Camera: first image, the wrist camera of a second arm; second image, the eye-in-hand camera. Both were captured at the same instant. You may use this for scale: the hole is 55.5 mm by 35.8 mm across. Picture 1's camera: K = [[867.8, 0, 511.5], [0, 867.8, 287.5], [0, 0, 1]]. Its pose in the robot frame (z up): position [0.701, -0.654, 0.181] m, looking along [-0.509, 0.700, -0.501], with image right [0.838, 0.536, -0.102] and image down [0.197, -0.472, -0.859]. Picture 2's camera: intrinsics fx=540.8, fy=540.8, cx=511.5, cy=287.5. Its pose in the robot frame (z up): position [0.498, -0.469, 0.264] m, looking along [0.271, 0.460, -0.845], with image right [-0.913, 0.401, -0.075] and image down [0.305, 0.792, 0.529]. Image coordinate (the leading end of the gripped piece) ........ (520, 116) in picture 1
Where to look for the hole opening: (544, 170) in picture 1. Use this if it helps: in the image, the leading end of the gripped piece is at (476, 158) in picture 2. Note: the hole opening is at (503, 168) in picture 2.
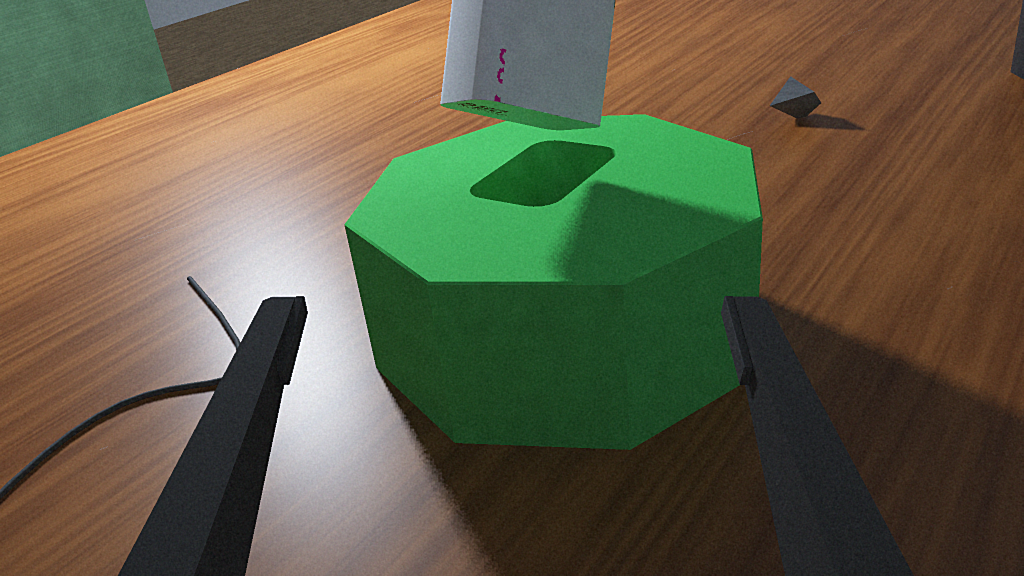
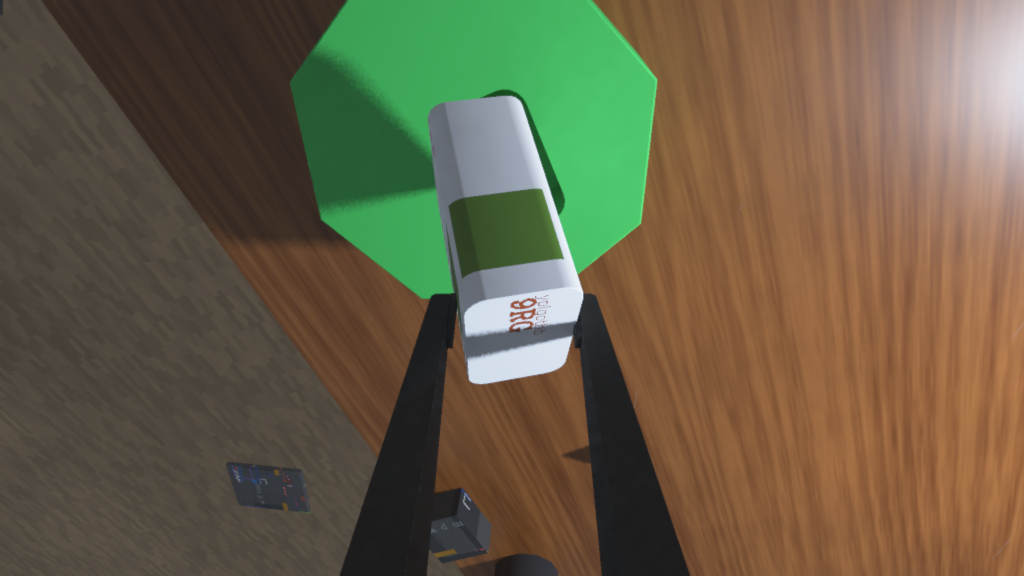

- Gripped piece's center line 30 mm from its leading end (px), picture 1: (531, 25)
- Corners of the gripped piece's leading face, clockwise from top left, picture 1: (433, 105), (480, 98), (607, 127), (554, 131)
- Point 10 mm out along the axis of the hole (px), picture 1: (542, 144)
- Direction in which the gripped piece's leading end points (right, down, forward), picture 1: [-0.12, 0.99, 0.05]
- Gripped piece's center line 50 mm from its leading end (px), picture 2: (505, 278)
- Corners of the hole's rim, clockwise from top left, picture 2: (430, 119), (517, 81), (571, 212), (491, 241)
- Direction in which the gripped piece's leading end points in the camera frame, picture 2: [-0.20, -0.83, 0.52]
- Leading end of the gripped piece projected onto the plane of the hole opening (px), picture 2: (485, 137)
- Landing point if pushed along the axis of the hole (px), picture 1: (528, 186)
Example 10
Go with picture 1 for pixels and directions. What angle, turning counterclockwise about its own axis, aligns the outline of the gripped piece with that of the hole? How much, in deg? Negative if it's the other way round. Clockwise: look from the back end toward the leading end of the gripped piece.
+24
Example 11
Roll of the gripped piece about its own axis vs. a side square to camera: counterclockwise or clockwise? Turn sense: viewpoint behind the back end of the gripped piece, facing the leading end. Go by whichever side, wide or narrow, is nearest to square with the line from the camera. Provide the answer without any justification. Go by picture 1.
Counterclockwise
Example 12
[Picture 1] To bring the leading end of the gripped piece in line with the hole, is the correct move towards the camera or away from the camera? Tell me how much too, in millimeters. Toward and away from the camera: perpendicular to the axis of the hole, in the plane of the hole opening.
Away, 12 mm
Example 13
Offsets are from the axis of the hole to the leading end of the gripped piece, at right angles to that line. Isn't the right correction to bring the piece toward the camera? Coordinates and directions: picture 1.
No
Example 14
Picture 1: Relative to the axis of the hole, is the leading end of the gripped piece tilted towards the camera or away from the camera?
Towards
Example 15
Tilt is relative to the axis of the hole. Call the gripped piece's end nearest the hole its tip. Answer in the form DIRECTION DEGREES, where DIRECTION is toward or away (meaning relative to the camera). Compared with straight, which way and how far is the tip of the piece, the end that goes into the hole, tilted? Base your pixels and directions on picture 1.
toward 28
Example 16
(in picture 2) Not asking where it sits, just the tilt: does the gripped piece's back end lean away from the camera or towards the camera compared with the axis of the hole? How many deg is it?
Away, 20°
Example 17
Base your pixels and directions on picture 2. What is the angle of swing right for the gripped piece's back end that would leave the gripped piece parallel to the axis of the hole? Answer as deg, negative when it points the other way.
-23
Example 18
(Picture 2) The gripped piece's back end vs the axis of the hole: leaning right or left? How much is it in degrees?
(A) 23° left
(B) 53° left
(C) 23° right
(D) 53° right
C
